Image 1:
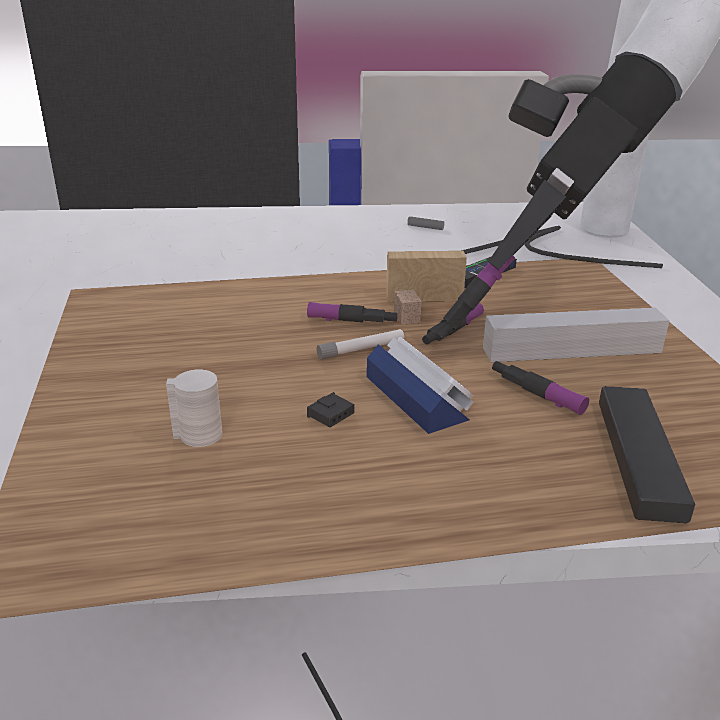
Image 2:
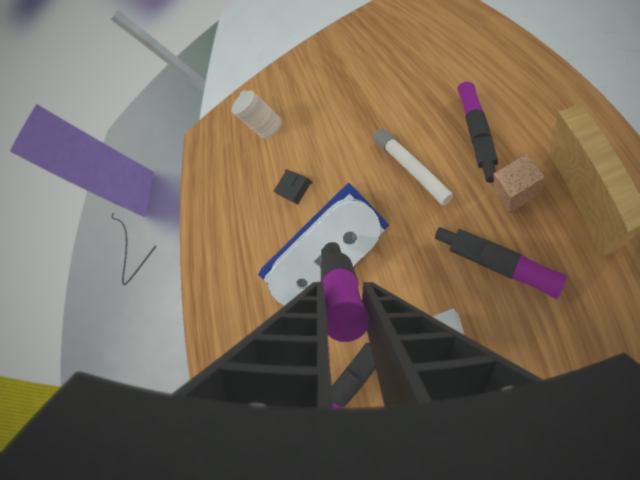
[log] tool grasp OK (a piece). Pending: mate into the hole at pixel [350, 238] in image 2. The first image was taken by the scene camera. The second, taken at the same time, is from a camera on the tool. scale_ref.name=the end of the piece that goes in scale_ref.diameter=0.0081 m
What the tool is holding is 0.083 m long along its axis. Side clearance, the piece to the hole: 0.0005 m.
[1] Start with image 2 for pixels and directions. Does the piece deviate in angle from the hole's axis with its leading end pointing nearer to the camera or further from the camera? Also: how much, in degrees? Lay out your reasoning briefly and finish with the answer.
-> Leading end at (332, 248)
50 mm back along its center line: (339, 282)
If it were straight, that would be at (339, 282)
The difference has a component of 0.0 px further from the camera
At about 2.23 px/mm, that's 0.0 / 2.23 = 0.0 mm
Its rear end leans asin(0.0 / 50) = 0° that way
Final answer: 0 degrees
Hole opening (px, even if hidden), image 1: (422, 355)
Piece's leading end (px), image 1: (439, 335)
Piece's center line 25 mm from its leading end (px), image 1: (460, 310)
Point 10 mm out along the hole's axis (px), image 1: (430, 345)
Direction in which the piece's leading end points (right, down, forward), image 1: [-0.63, 0.77, 0.04]
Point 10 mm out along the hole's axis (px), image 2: (351, 242)
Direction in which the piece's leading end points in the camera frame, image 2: [0.01, -0.22, 0.97]
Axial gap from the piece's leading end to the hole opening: 19.9 mm
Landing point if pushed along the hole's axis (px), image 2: (331, 239)
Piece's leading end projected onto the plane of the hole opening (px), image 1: (423, 355)
